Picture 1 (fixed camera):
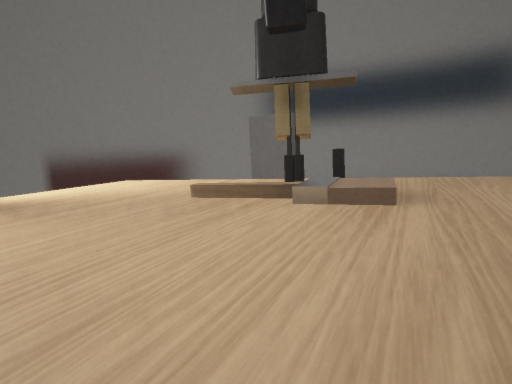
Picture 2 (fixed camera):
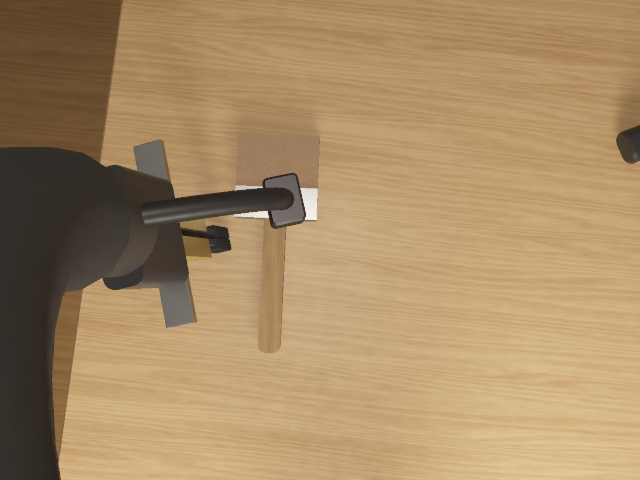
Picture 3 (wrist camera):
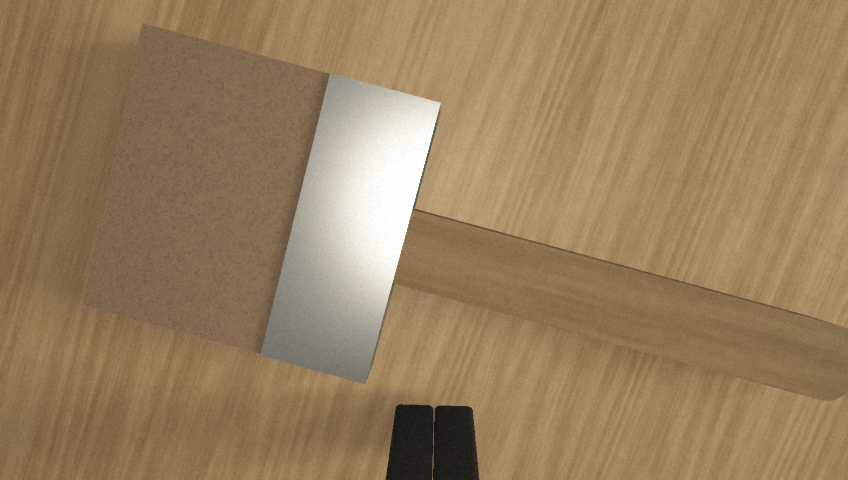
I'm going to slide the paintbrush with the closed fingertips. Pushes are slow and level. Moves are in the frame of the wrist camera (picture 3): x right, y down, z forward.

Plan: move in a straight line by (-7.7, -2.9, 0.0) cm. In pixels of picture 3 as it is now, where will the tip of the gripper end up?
(133, 314)

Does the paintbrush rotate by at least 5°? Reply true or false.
false
